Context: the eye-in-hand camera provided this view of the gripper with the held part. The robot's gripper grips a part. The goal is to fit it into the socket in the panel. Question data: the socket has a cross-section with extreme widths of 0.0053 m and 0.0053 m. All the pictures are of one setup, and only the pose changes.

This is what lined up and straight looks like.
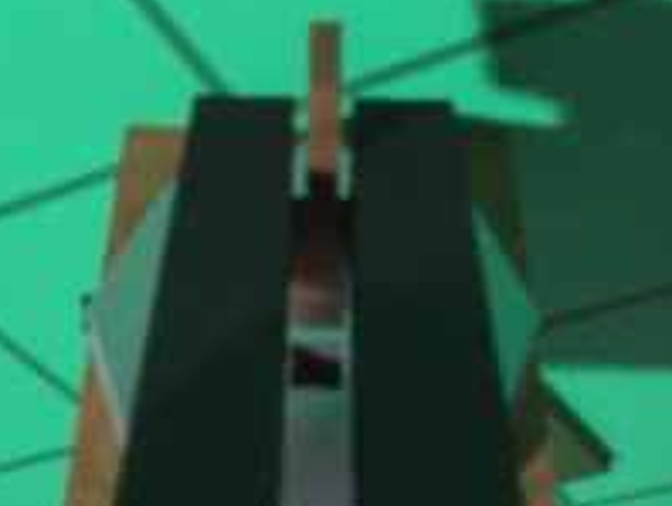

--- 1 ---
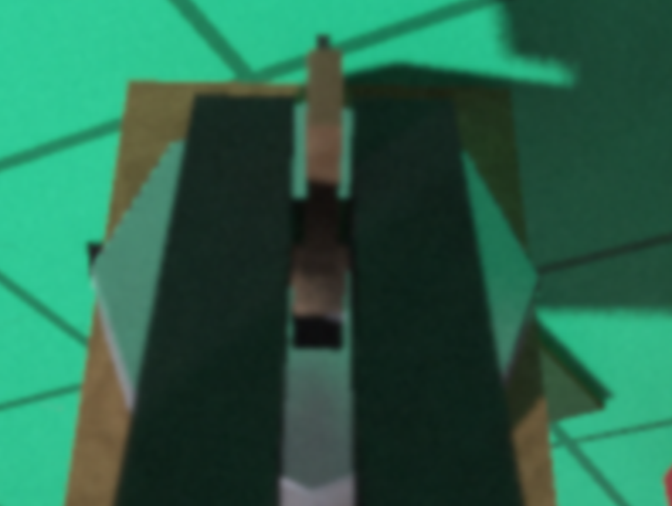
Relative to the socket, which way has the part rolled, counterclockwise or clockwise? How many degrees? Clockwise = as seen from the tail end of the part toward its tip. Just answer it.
Counterclockwise, 1°
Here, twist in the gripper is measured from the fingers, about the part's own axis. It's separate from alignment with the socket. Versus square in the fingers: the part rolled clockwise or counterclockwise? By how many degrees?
Counterclockwise, 1°
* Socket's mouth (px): (318, 326)
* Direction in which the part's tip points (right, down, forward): [-0.01, 0.61, 0.79]

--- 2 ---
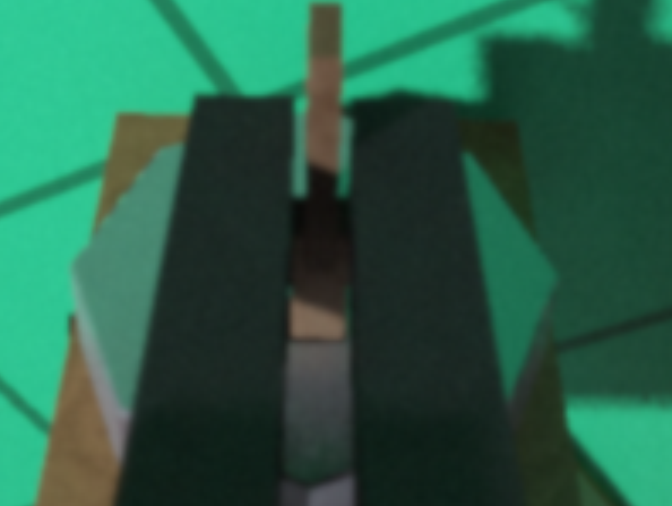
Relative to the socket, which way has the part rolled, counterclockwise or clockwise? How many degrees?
0°
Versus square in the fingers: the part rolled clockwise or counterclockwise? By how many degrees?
0°
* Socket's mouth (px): (316, 319)
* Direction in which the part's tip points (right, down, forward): [-0.01, 0.79, 0.61]

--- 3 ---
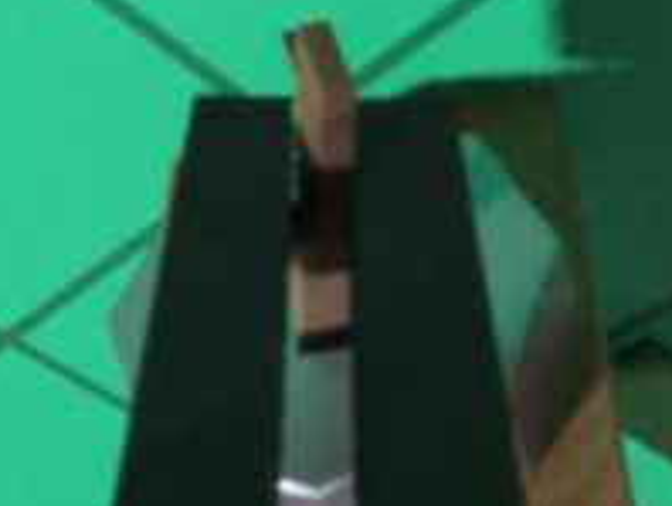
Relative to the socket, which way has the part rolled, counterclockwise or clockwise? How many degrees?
Counterclockwise, 16°
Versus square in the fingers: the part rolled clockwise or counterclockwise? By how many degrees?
Counterclockwise, 16°
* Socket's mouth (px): (325, 329)
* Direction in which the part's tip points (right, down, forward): [-0.01, 0.72, 0.70]

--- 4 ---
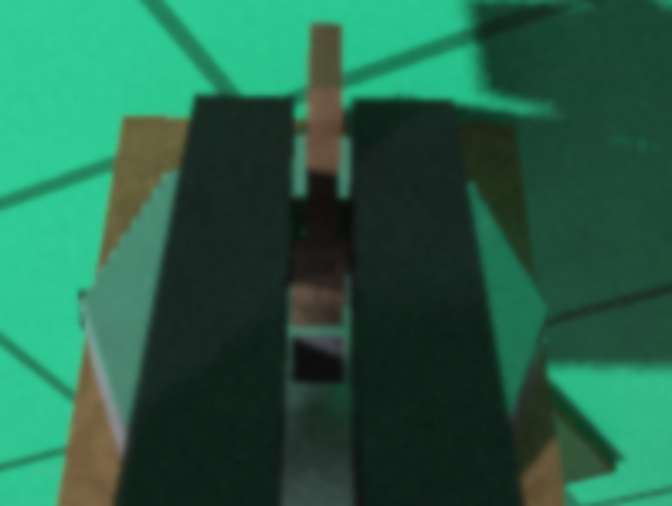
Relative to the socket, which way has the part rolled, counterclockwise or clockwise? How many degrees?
0°
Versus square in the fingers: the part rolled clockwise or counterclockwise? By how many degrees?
0°
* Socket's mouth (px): (318, 358)
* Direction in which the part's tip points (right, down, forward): [-0.01, 0.71, 0.70]

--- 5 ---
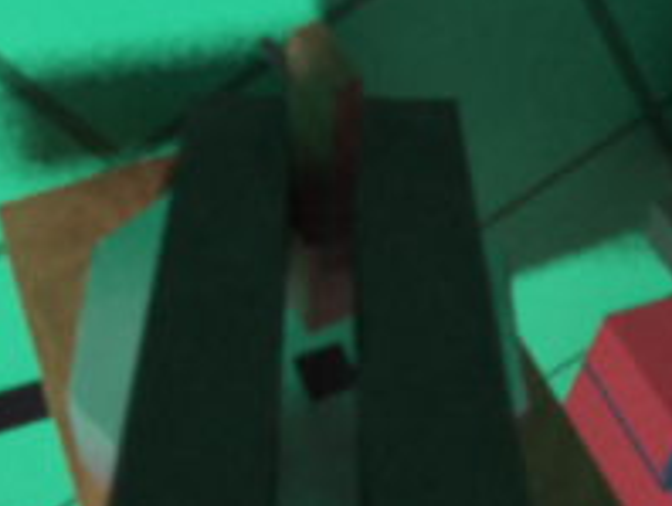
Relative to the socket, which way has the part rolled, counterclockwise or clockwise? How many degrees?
Counterclockwise, 4°
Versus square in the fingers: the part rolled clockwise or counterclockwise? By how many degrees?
Counterclockwise, 28°
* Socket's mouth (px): (326, 371)
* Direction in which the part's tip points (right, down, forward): [-0.01, 0.72, 0.70]

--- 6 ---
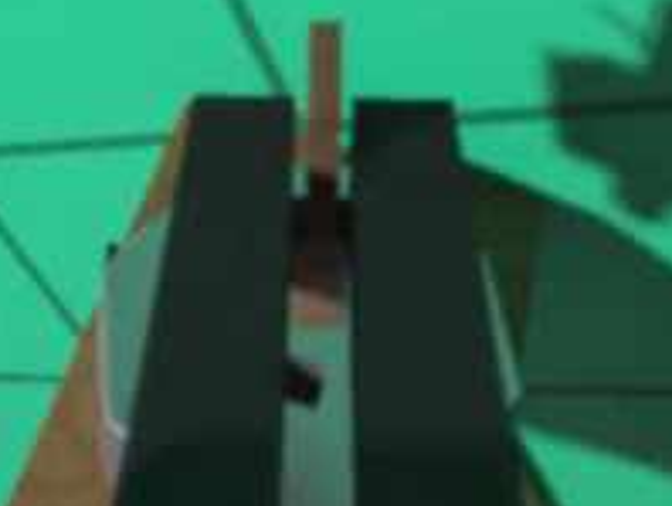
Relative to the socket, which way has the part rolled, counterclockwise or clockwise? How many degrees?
Counterclockwise, 13°
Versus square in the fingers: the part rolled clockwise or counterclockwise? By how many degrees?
0°
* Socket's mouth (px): (298, 379)
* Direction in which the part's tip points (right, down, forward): [-0.01, 0.72, 0.70]

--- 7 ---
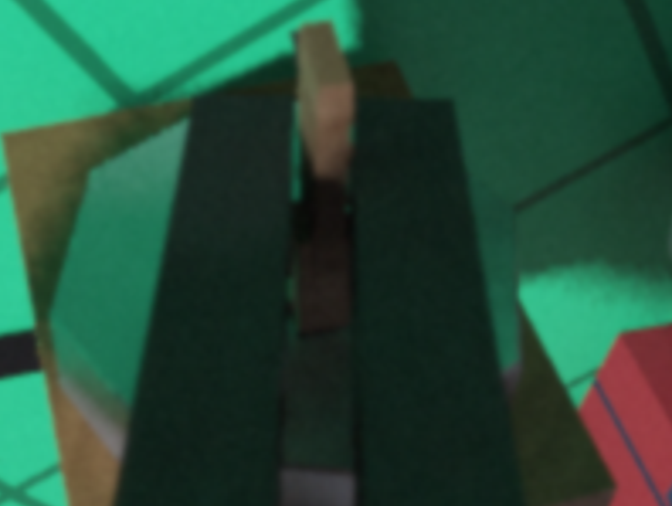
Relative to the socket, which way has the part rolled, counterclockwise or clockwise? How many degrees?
Clockwise, 6°
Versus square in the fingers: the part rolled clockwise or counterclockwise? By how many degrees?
Counterclockwise, 12°
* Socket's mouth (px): (317, 309)
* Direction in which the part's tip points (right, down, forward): [-0.01, 0.72, 0.70]
